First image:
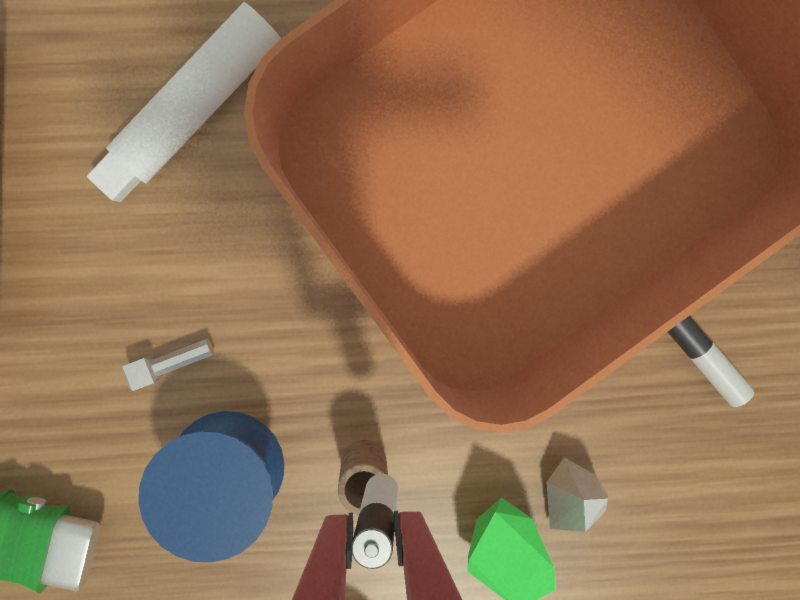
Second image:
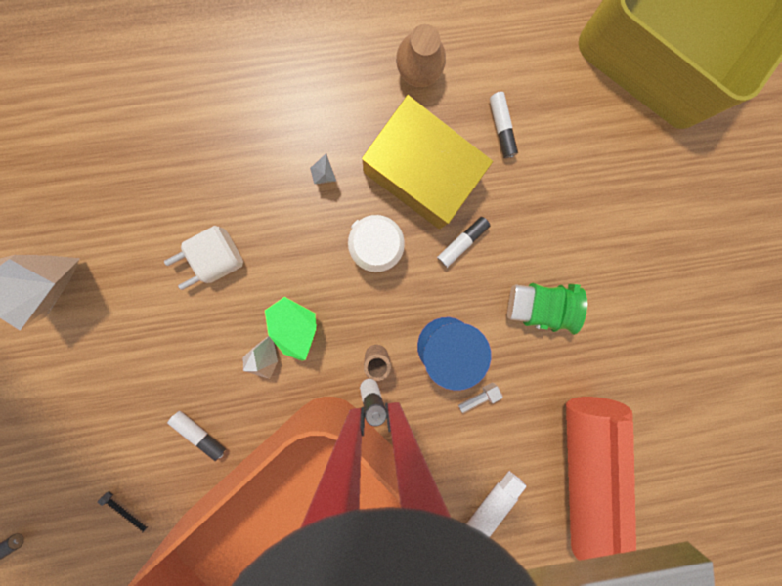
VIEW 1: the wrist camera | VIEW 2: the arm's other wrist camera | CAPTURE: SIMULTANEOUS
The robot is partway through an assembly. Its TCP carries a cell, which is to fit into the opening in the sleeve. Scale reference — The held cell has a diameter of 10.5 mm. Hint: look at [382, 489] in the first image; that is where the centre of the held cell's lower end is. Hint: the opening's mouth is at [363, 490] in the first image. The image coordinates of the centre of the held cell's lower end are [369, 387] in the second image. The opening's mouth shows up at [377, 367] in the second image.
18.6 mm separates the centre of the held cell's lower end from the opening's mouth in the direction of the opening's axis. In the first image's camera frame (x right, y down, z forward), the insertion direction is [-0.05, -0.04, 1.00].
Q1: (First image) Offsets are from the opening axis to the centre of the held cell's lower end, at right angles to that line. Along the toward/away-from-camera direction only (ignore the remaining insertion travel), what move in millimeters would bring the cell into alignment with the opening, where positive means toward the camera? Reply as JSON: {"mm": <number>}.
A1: {"mm": -6}
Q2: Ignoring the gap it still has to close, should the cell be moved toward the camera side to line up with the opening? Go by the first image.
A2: No
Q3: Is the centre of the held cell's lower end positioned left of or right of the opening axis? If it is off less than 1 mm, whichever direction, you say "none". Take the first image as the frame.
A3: right
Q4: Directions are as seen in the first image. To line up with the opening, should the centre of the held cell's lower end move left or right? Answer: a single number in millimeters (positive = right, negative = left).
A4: -6
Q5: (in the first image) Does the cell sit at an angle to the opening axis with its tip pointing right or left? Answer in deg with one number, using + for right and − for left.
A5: +5
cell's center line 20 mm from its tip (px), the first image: [378, 513]
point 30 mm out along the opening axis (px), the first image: [363, 523]
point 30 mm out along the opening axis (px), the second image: [378, 381]
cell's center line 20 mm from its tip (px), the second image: [371, 398]
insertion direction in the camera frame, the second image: [-0.05, -0.05, 1.00]
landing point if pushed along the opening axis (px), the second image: [369, 378]
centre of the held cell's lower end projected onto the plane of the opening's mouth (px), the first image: [381, 471]
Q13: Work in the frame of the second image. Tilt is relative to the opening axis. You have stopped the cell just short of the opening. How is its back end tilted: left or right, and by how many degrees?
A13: Right, 5°
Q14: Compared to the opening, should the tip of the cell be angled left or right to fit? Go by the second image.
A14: Right.
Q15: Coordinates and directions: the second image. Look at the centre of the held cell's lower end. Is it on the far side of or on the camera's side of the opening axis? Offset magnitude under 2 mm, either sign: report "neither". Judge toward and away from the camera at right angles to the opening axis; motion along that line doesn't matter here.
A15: far side
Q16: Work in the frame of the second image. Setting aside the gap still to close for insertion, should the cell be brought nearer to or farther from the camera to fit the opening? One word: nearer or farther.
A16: nearer
